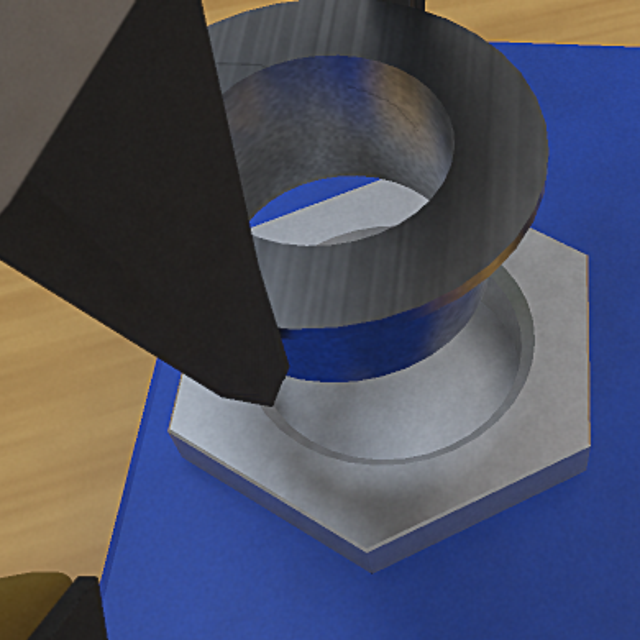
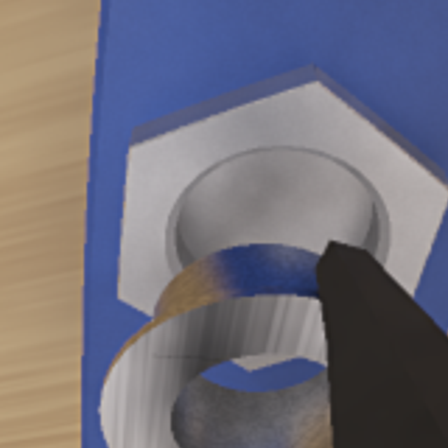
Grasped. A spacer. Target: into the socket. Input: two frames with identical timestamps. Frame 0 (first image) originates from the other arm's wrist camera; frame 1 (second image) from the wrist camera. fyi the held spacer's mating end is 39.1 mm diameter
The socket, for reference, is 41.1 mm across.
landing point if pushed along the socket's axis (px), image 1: [363, 353]
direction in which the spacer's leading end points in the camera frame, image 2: [-0.08, -0.69, 0.72]
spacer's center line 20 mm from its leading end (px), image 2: [266, 417]
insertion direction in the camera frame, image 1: [-0.02, 0.52, 0.85]
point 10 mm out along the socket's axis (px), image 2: [281, 276]
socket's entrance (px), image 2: [278, 245]
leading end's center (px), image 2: [261, 332]
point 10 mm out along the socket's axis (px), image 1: [384, 298]
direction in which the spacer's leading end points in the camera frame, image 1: [-0.02, 0.52, 0.85]
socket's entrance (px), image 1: [390, 336]
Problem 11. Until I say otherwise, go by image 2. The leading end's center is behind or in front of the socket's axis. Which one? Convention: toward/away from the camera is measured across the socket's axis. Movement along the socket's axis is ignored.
behind
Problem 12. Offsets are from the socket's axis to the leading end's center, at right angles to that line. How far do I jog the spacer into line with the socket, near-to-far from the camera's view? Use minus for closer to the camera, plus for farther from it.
-2 mm
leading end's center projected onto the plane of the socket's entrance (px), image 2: [256, 256]
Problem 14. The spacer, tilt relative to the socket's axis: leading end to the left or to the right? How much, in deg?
0°
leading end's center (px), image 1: [345, 260]
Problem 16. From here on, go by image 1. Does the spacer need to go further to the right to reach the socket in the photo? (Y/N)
Y
